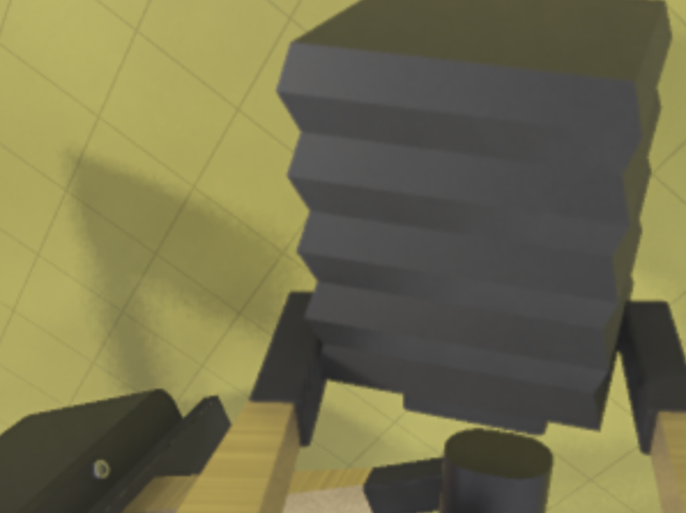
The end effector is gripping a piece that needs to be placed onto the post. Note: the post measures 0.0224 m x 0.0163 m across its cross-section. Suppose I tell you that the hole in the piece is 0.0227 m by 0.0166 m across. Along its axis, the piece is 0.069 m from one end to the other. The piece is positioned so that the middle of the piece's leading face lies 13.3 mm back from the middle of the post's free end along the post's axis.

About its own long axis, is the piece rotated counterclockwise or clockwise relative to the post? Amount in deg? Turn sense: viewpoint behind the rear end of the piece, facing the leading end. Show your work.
Across its leading end, its midline runs from (418, 377) to (555, 402)
Matched to the post, that would run from (417, 380) to (556, 399)
So it's rolled about 4° clockwise
Answer: Clockwise, 4°
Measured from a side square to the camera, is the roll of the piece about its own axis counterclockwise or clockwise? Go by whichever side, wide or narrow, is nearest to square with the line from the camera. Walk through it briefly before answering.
Across its leading end, its midline runs from (418, 377) to (555, 402)
Square to the camera, that would run from (415, 387) to (556, 392)
So it's rolled about 14° clockwise
Answer: Clockwise
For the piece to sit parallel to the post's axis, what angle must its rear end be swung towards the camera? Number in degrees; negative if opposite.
-9
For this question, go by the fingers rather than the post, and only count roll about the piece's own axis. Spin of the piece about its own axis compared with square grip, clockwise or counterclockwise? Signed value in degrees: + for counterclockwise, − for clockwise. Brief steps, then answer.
Across its leading end, its midline runs from (418, 377) to (555, 402)
Square in the fingers, that would run from (415, 388) to (556, 391)
So it's rolled about 14° clockwise
Answer: -14
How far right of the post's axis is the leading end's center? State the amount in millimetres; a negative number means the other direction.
-3.9
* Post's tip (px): (498, 452)
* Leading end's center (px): (486, 389)
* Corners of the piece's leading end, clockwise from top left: (435, 347), (565, 370), (544, 438), (400, 410)
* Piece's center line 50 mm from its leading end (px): (494, 144)
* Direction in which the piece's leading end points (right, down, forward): [-0.04, 0.80, 0.60]
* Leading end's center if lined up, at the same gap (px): (505, 395)
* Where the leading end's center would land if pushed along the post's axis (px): (480, 446)
